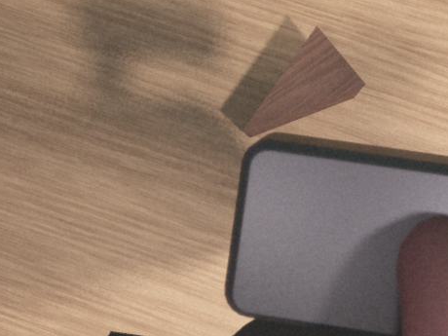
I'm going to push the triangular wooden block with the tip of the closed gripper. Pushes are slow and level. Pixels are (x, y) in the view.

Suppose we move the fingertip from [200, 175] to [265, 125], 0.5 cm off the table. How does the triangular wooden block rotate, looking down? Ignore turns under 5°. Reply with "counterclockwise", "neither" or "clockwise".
neither
